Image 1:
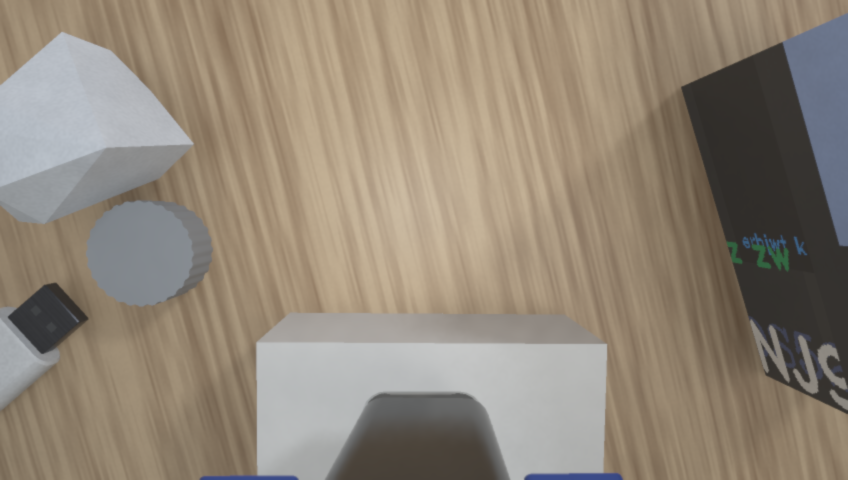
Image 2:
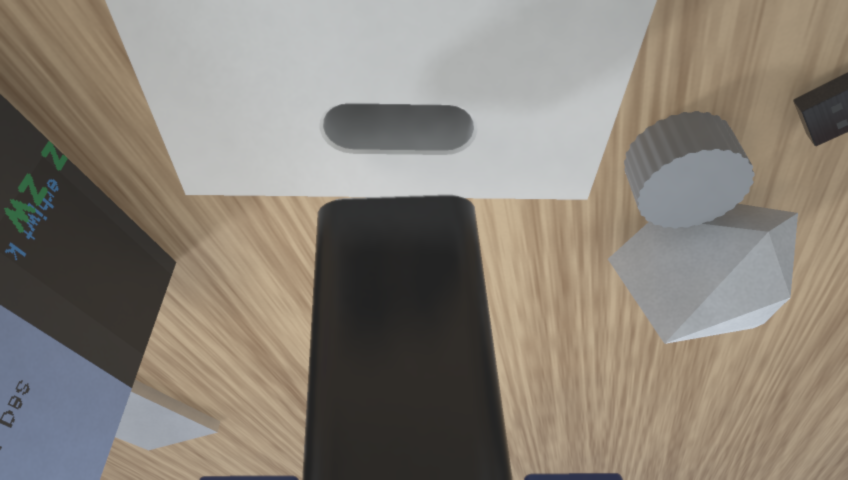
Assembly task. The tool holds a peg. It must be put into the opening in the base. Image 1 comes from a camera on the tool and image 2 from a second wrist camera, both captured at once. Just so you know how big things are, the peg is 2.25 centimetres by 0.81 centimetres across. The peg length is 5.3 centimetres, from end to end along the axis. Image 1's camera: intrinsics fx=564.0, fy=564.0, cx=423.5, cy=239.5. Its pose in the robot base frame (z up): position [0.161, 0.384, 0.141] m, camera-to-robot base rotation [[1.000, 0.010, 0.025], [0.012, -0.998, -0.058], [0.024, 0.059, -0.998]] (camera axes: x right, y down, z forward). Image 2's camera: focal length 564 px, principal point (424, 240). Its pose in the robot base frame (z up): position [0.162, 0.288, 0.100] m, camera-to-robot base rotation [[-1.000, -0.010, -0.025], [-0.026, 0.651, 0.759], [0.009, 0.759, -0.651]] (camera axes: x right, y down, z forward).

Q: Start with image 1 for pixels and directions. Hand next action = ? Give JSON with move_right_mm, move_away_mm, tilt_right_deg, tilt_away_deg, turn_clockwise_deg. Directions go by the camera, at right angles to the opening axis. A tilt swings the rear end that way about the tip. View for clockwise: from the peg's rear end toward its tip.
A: {"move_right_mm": -0.4, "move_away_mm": 4.0, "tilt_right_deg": 3, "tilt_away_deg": 7, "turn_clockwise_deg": 1}
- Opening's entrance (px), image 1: (422, 415)
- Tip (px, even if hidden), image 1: (425, 420)
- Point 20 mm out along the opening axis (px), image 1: (425, 460)
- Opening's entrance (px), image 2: (398, 129)
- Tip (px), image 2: (396, 209)
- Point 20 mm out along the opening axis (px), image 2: (395, 227)
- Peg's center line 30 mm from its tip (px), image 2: (405, 420)
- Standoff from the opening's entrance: 13.0 mm
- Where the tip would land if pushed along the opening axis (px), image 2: (398, 150)
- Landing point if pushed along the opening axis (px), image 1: (423, 395)
